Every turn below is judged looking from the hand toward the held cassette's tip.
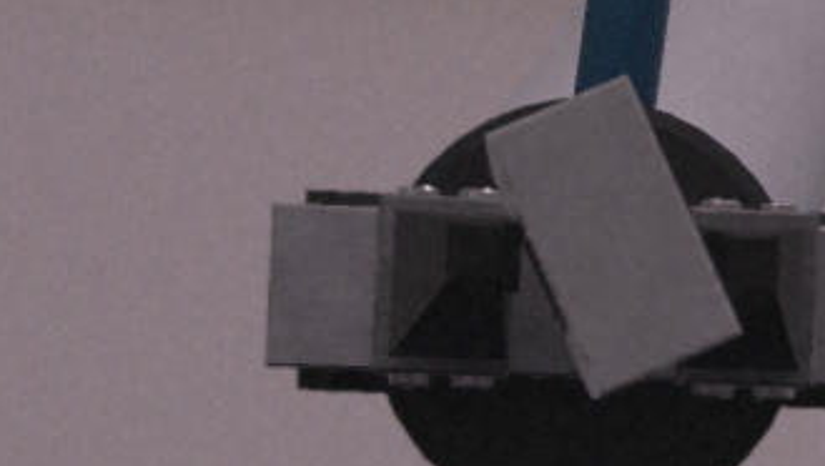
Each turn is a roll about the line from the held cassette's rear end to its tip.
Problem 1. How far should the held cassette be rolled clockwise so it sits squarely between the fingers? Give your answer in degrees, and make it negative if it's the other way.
-26
